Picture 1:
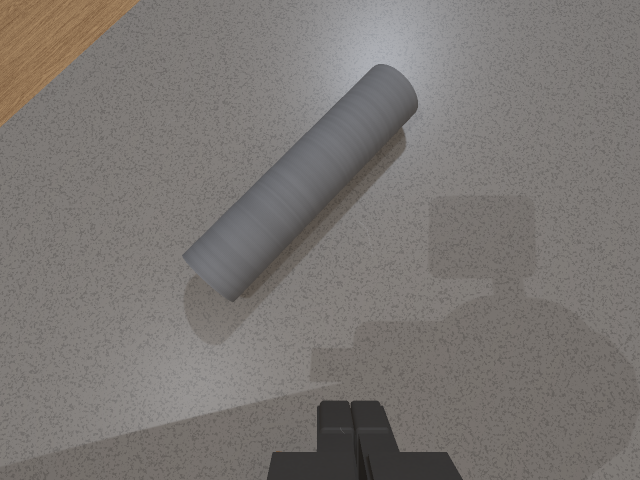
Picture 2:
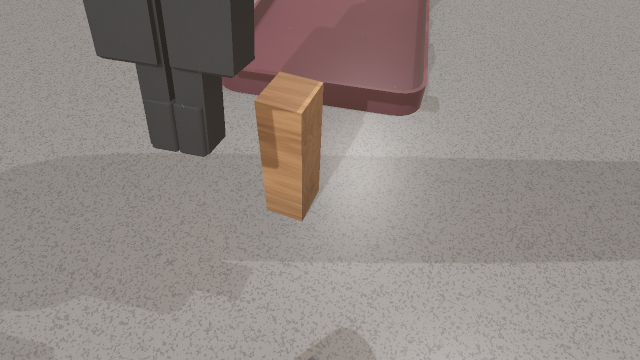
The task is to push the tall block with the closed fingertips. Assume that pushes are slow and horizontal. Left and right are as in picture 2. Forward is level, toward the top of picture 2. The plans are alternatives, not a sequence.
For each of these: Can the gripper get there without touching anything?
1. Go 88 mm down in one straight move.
No.
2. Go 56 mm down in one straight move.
Yes.
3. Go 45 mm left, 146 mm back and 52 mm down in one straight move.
No.
